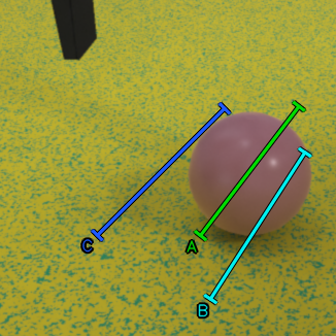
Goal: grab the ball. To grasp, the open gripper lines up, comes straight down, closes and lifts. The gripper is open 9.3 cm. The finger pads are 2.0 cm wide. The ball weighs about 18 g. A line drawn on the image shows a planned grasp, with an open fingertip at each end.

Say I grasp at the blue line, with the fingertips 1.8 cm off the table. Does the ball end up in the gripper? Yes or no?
No
